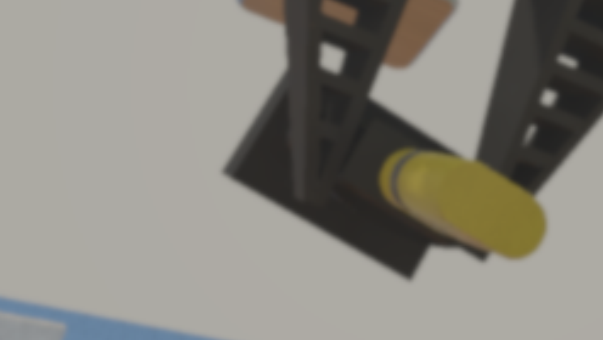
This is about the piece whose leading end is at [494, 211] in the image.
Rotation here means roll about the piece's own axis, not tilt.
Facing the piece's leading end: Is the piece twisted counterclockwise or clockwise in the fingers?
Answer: Clockwise
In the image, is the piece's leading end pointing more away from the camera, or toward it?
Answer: Toward
